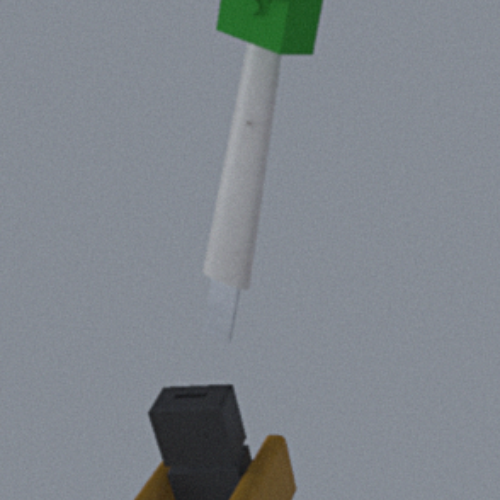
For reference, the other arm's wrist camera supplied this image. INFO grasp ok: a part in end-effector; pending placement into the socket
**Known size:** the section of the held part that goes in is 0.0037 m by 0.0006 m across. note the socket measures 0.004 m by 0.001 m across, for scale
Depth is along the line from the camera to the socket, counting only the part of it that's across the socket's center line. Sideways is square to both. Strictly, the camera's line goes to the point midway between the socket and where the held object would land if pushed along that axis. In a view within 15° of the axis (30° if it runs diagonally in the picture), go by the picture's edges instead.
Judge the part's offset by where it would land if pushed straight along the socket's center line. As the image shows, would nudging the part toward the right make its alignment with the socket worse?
Yes
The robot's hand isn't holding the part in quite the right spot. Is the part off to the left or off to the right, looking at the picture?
It's off to the right.
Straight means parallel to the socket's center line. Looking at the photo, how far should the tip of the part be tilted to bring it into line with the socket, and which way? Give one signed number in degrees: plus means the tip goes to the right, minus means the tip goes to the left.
20°
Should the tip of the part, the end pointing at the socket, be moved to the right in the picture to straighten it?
Yes
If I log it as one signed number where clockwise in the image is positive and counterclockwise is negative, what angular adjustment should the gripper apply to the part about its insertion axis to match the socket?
-20°
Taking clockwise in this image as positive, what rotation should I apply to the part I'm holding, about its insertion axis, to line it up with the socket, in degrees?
-20°
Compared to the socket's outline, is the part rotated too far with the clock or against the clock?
with
